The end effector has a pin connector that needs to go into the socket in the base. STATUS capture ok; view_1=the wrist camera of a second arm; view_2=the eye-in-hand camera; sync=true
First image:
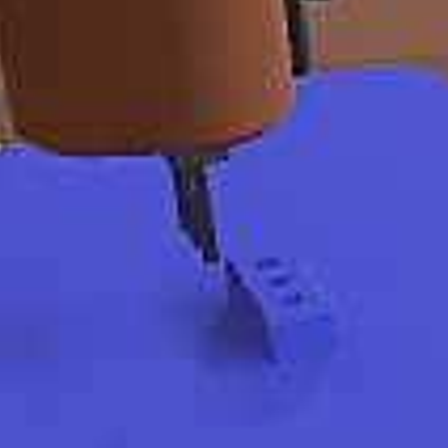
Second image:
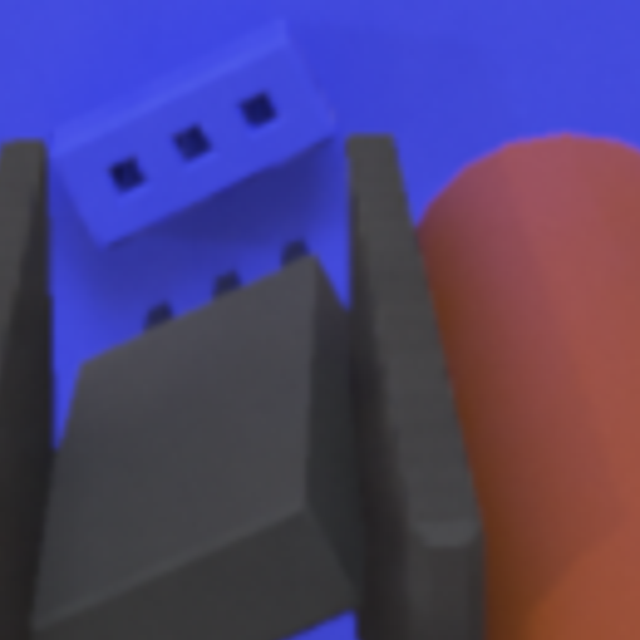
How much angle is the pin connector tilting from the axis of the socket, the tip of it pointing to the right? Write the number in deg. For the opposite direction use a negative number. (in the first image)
+1

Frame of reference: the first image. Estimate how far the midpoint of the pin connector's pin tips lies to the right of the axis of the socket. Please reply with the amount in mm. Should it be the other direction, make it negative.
-5.7

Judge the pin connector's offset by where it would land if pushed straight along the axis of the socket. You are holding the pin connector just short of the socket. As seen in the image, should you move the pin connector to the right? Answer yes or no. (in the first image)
Yes

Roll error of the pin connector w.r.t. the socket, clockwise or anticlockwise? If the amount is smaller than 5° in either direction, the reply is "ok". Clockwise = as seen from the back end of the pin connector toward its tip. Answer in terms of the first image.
ok

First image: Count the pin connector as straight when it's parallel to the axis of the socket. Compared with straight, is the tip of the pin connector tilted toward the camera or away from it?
The tip is tilted 3° toward the camera.

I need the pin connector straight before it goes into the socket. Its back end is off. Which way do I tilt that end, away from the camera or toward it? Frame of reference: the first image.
Toward the camera.

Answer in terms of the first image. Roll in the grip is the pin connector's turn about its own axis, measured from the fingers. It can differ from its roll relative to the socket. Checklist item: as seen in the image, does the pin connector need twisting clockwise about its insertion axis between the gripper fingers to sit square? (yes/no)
Yes
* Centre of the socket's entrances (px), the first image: [277, 280]
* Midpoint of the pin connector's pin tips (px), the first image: [199, 245]
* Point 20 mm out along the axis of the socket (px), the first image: [247, 48]
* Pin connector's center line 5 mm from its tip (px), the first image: [190, 187]
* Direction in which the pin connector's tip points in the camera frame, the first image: [0.17, 0.88, 0.44]
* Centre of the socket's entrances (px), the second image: [193, 146]
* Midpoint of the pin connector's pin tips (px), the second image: [229, 283]
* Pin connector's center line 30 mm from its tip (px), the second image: [195, 550]
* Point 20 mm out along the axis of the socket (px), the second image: [189, 270]
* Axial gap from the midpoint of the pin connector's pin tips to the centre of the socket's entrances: 4.2 mm
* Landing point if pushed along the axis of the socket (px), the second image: [229, 257]
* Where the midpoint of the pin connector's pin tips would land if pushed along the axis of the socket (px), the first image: [206, 292]

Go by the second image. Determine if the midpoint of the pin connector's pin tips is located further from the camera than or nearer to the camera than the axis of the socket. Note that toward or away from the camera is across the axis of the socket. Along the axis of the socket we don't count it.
Further

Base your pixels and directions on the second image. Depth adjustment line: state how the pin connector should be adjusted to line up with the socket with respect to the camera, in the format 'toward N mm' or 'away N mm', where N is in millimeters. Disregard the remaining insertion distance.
toward 5.4 mm
